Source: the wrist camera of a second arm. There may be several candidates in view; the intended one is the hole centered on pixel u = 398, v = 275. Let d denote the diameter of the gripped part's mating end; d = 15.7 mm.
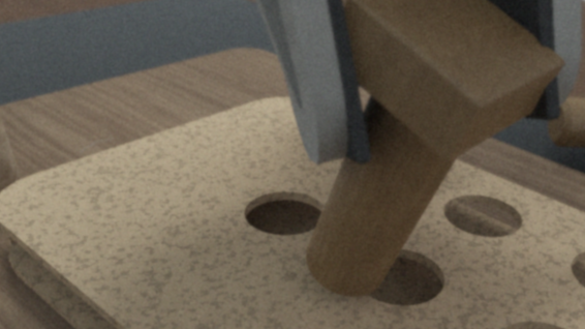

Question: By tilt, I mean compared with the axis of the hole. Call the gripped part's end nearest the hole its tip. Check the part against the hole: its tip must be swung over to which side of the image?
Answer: Right
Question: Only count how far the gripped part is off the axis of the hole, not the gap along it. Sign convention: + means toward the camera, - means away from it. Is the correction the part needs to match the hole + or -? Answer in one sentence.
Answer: The correction is -.
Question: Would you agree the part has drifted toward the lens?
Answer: Yes
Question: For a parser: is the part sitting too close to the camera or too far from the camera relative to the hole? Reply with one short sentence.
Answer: It is too close to the camera.
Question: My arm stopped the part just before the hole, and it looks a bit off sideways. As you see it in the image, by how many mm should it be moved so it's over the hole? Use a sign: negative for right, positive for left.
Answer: -11.0 mm
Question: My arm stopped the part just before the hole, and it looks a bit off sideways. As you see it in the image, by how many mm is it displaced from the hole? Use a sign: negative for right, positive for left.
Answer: +11.0 mm
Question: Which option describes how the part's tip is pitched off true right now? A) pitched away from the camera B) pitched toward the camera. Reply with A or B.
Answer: A
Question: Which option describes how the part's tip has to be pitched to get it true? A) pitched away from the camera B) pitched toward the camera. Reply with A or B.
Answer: B
